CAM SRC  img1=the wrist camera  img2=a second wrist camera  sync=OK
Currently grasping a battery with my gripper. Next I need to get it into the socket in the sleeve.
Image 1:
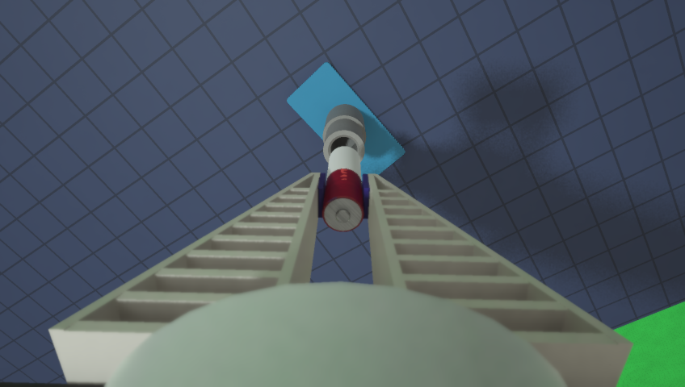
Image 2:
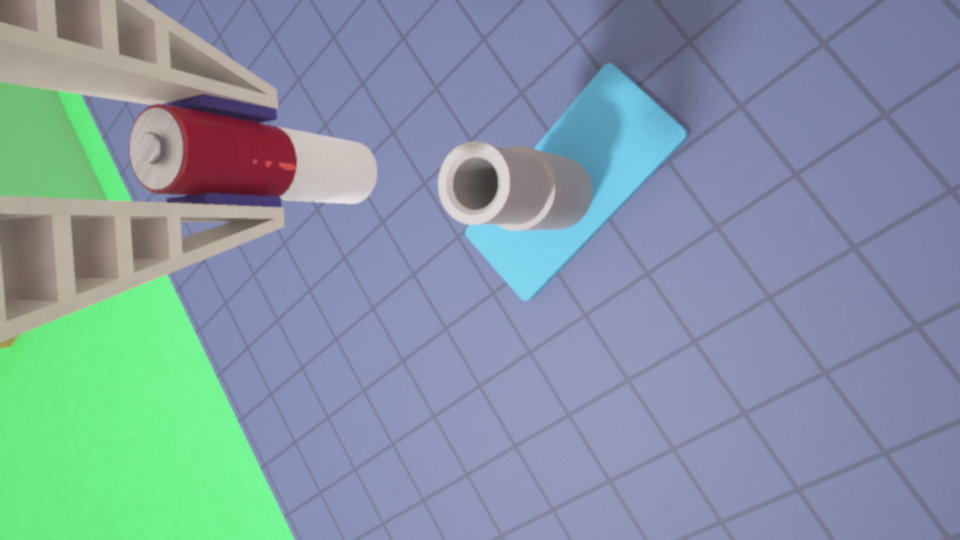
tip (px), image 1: (344, 160)
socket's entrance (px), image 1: (343, 150)
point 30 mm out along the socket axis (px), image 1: (343, 168)
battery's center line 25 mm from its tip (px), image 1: (343, 183)
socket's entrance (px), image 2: (472, 183)
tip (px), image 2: (353, 173)
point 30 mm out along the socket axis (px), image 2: (412, 175)
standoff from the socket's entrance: 41.8 mm
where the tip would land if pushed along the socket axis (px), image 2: (447, 183)
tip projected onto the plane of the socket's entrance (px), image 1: (345, 136)
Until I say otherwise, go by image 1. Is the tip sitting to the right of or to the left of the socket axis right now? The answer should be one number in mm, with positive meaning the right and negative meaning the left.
0.5
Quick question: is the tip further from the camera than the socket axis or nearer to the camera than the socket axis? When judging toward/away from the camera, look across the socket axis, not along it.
nearer
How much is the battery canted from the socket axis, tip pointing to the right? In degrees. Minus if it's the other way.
0
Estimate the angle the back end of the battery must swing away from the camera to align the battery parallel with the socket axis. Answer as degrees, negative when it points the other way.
-3
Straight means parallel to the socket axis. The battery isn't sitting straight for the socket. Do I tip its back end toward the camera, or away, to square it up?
Toward
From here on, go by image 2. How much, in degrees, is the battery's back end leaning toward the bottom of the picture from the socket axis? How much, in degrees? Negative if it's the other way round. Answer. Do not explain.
0
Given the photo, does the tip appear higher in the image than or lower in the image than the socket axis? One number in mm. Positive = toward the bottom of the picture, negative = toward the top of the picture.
0.9
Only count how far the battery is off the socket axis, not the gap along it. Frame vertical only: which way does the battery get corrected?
Toward the top
